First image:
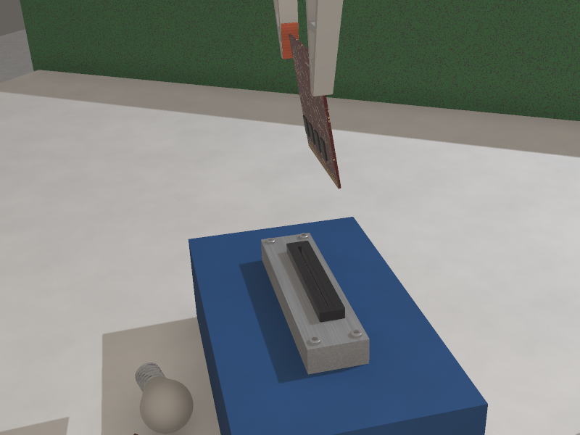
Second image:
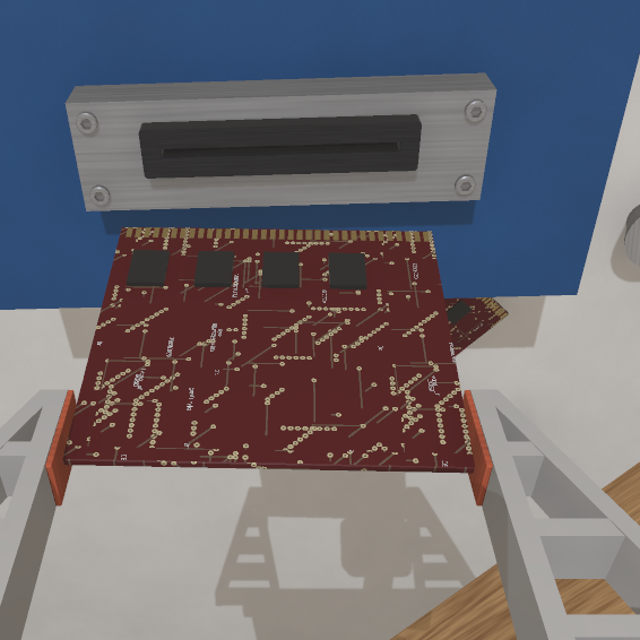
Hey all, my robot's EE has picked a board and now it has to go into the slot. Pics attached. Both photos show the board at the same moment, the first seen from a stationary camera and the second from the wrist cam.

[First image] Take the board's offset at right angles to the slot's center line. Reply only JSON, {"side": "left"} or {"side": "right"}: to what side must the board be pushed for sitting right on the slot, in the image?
{"side": "left"}
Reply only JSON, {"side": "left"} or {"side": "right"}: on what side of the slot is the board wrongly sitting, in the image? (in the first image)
{"side": "right"}
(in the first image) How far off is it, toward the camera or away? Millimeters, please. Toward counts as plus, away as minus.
-3 mm
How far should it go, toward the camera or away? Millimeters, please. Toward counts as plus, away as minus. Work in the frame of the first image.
+3 mm
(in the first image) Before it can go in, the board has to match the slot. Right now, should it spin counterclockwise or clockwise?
counterclockwise
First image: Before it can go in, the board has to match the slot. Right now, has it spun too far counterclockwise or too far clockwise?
clockwise
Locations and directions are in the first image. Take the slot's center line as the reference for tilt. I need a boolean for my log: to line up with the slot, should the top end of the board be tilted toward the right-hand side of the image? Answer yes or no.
yes
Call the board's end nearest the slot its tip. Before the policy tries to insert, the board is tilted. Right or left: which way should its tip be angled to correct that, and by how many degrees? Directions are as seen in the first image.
Left, 8 degrees
